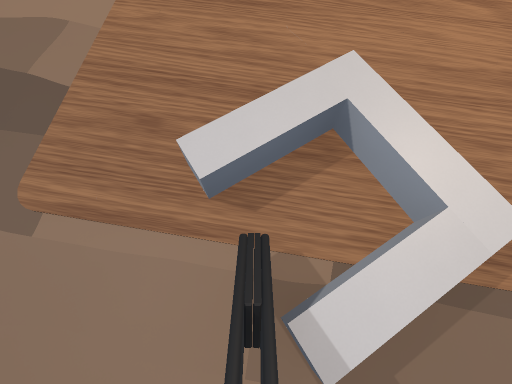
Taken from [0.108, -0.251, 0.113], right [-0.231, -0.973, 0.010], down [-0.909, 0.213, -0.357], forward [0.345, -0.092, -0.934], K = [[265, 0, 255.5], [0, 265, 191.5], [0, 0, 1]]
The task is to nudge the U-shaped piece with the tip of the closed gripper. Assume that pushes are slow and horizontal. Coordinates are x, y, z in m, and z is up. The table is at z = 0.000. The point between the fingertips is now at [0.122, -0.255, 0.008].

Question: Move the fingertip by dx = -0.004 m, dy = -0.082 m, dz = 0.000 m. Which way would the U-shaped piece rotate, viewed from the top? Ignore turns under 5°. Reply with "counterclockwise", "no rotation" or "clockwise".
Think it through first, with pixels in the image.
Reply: The push goes from [253, 252] to [451, 213].
In the image, it goes mostly right.
The center of mass is at [351, 180].
The push's line passes below the center of mass.
Pushing right, below the center of mass, turns it counterclockwise.
Answer: counterclockwise
